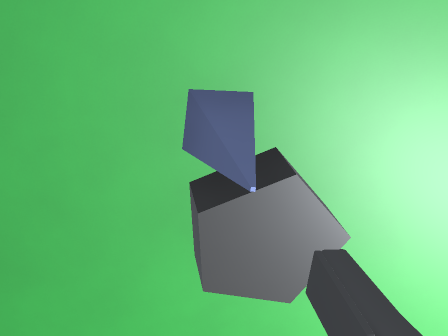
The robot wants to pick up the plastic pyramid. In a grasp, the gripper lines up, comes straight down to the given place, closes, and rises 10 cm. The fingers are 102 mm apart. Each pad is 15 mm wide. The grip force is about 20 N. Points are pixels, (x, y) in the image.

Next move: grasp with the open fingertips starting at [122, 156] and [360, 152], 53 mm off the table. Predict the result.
It's held firmly, and lifts cleanly.
